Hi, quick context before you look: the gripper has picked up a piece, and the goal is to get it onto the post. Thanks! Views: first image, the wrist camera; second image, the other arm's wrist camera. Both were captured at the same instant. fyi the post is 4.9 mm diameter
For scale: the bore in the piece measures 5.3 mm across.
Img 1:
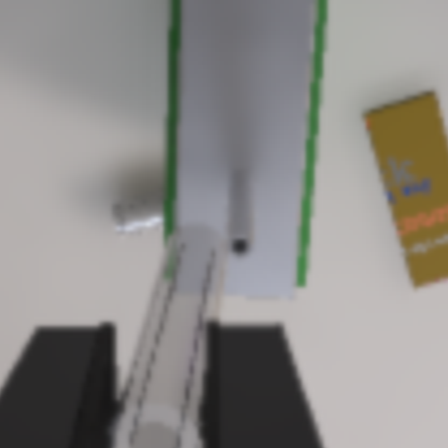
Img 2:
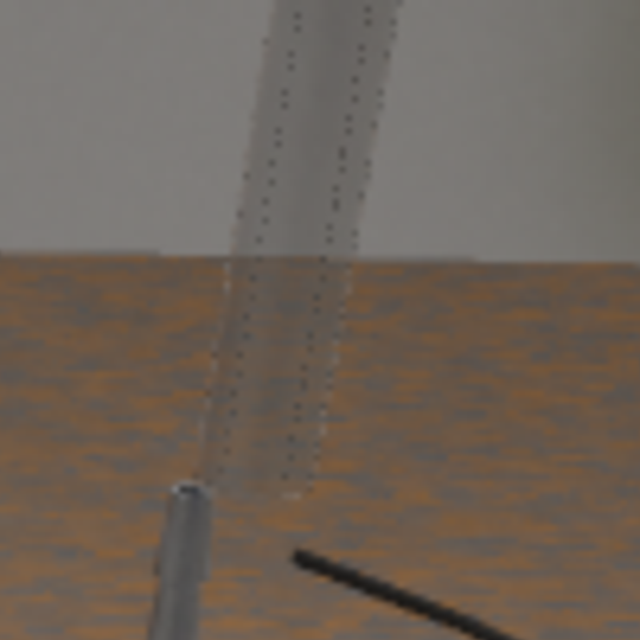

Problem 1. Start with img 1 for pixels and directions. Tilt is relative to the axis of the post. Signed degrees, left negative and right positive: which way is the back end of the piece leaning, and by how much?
-2°
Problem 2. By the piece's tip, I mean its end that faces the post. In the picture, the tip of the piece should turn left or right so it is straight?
left
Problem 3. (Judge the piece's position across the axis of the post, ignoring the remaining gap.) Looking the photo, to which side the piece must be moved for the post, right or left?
Right
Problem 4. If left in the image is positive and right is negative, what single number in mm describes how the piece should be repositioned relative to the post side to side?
-6.3 mm
